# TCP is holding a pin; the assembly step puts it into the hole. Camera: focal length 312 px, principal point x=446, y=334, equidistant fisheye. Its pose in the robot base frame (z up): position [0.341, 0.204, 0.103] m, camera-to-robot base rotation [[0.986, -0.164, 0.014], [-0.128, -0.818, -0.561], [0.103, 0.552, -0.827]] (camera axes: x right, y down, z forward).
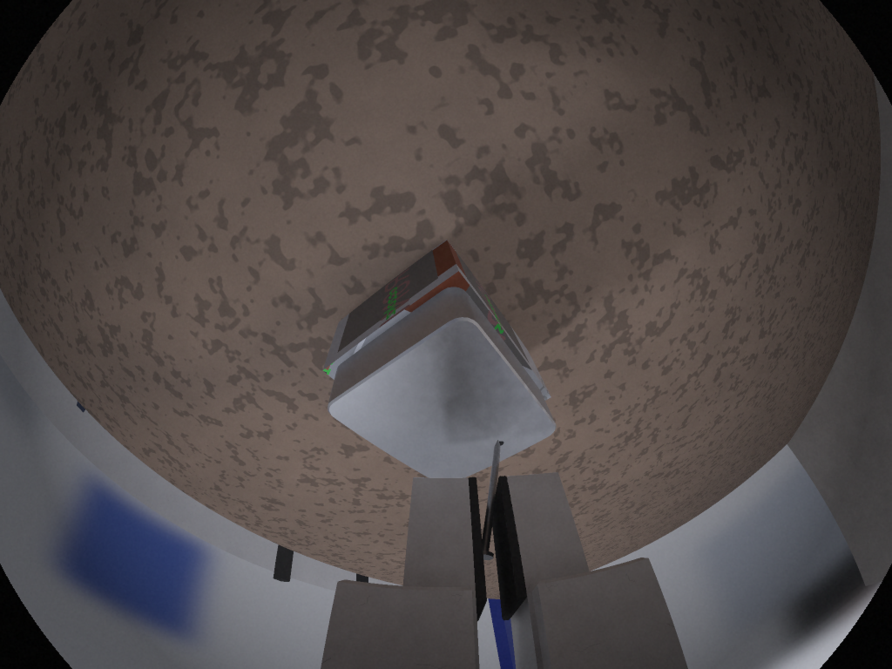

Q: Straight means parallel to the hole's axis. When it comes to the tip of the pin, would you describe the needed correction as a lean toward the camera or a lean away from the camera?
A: Toward
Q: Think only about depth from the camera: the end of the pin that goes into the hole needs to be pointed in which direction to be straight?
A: Toward the camera
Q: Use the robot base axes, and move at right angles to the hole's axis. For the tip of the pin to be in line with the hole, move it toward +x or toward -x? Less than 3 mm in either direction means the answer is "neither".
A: neither
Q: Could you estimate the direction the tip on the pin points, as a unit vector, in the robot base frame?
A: [0.28, -0.08, -0.96]
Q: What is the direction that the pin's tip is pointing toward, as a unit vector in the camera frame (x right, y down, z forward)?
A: [0.19, -0.50, 0.84]
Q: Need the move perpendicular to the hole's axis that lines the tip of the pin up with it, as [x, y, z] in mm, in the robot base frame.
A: [1.0, -4.8, 0.0]
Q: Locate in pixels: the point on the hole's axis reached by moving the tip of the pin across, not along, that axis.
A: x=501, y=448
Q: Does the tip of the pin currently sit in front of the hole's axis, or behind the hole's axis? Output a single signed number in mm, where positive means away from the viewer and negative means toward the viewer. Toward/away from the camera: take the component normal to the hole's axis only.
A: -4.9
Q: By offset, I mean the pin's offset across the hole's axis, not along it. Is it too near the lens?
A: Yes
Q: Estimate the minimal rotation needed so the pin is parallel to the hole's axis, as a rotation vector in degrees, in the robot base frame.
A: [5, 16, 0]
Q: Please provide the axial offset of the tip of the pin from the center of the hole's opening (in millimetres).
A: 1.9 mm
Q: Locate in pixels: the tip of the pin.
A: x=498, y=440
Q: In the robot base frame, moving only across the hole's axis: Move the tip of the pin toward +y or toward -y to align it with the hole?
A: -y
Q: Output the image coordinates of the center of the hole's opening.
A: x=499, y=443
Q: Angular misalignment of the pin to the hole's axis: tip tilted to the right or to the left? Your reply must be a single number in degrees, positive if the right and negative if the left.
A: +16
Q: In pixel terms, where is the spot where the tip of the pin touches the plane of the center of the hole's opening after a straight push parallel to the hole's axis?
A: x=496, y=435
